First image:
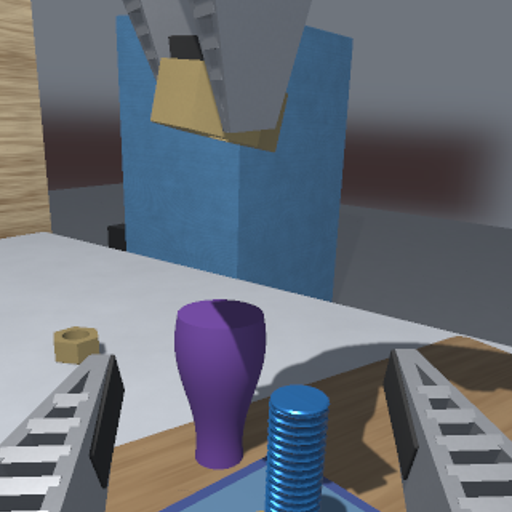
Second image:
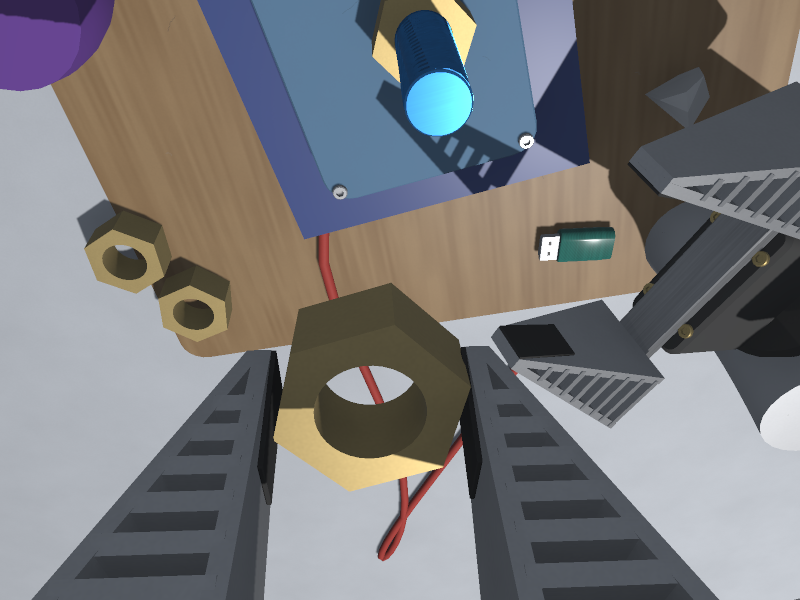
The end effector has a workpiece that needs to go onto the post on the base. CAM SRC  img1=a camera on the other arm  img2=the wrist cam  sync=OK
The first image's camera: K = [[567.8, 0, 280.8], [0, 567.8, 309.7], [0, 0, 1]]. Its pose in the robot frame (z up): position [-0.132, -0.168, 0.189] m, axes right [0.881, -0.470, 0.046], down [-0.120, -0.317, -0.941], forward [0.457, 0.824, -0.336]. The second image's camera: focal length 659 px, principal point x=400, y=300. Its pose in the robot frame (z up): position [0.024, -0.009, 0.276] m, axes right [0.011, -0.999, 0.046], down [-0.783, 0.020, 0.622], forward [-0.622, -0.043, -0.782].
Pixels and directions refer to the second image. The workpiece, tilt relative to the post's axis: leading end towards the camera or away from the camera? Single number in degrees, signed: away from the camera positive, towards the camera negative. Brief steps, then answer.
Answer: Leading end at x=369, y=363
10 mm back along its center line: x=370, y=391
If it were straight, that would be at x=370, y=400
The difference has a component of 7.6 px towards the camera
At about 3.69 px/mm, that's 7.6 / 3.69 = 2.1 mm
Its tail end leans asin(2.1 / 10) = 12° that way, so its leading end points away from the camera
So: 12
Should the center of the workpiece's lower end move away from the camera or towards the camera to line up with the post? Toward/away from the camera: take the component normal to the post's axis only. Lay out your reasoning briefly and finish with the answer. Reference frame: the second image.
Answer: The second image: leading end at x=369, y=363, post at x=439, y=104
The first image: leading end at x=214, y=137, post at x=299, y=397
Let g be the gap along the axis, d the offset away from the second image's camera, and s the offset to the right in the second image
s ≈ -22.7 mm
In the second image it looks 44.9 mm out along the axis: 0.39 g + 0.91 d + 0.14 s = 44.9
In the first image it looks 72.3 mm out along the axis: 0.88 g - 0.29 d - 0.37 s = 72.3
Solving: g = 78.9 mm, d = 19.0 mm
So: towards
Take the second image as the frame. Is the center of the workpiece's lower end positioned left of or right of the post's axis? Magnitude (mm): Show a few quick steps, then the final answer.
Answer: Leading end at x=369, y=363, post at x=439, y=104
Gap along the axis ≈ 78.9 mm
Pushed straight on, it lands at x=366, y=176
Its miss has a component of 79.6 px left
Scale that way ≈ 3.5 px/mm
Offset = 79.6 / 3.5 = 22.7 mm
So: left, 22.7 mm
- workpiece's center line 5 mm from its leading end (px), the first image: x=218, y=120
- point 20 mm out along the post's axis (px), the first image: x=303, y=340
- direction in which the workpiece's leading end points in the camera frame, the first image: [-0.23, 0.94, 0.23]
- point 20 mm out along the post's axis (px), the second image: x=446, y=135
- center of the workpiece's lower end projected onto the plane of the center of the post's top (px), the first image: x=213, y=383
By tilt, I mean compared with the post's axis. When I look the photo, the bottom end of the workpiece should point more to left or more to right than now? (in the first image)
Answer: right
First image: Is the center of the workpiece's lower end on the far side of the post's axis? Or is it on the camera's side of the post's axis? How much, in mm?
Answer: far side, 8.4 mm
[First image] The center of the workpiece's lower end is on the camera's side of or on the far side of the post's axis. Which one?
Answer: far side
